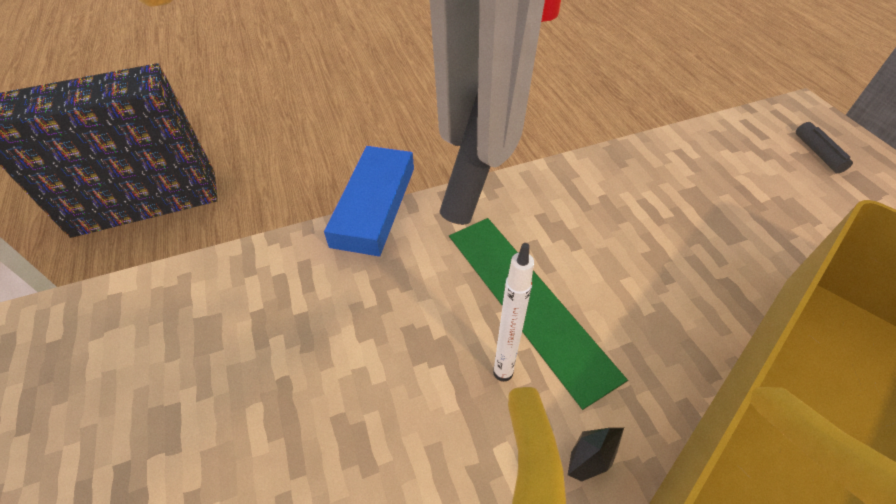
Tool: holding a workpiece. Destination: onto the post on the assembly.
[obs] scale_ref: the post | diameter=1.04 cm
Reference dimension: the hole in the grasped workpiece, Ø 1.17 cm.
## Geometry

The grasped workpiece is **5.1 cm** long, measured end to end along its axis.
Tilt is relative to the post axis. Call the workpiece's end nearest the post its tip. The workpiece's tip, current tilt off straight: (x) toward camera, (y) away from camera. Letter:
x
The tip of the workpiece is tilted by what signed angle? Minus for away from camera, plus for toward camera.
+22°
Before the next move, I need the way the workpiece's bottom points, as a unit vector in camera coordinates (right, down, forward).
[-0.28, 0.82, 0.50]
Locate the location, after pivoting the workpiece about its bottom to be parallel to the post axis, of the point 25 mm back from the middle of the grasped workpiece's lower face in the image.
(455, 170)
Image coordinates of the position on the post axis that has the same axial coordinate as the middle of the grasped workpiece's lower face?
(527, 235)
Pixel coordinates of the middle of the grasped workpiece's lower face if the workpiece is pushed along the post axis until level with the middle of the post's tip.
(455, 226)
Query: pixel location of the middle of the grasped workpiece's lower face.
(455, 216)
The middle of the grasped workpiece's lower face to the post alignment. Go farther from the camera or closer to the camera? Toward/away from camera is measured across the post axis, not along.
Closer
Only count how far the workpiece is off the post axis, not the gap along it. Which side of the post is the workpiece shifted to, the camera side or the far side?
The far side, 7.1 mm.
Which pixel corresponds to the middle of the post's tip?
(525, 245)
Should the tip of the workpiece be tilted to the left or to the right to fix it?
The tip should be tilted to the right.
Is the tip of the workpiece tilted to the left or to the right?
The tip is tilted to the left.
